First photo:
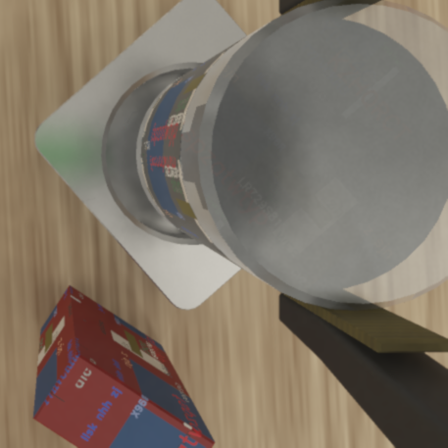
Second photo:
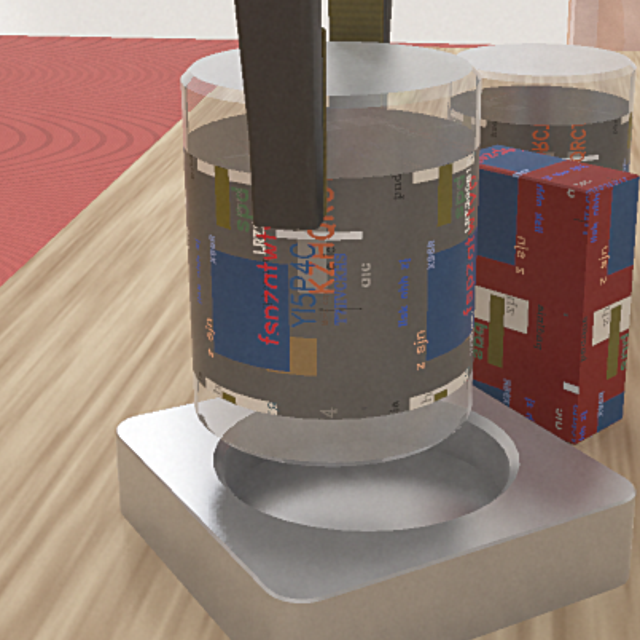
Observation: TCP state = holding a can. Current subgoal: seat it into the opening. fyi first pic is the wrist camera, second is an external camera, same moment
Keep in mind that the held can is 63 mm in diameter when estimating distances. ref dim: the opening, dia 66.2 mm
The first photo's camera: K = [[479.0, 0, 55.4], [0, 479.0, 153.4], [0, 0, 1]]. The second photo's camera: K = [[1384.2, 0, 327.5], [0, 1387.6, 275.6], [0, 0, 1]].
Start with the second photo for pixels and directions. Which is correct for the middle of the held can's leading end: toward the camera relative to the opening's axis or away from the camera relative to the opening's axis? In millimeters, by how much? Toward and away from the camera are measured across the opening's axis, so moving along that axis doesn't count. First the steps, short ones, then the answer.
The second photo: leading end at (333, 406), opening at (365, 453)
The first photo: leading end at (222, 153), opening at (192, 153)
Let g be the gap along the axis, d the offset away from the second photo's camera, and s the offset to the right in the second photo
s ≈ -7.5 mm
In the second photo it looks 10.6 mm out along the axis: 0.89 g + 0.45 d + 0.01 s = 10.6
In the first photo it looks 0.1 mm across the axis (down is positive): 0.98 d + 0.19 s = 0.1
Solving: g = 11.2 mm, d = 1.6 mm
Answer: 1.6 mm away
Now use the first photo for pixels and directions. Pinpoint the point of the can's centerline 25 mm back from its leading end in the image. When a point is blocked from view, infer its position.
(250, 153)
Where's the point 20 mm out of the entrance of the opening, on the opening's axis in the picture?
(209, 153)
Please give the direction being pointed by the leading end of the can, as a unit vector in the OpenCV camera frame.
[0.00, 0.00, 1.00]
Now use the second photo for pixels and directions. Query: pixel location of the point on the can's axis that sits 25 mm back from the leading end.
(332, 303)
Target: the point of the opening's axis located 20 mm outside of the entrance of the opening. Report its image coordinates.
(365, 373)
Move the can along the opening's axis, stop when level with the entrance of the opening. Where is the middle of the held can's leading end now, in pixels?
(333, 450)
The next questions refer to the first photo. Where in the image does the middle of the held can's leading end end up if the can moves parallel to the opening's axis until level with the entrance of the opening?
(212, 153)
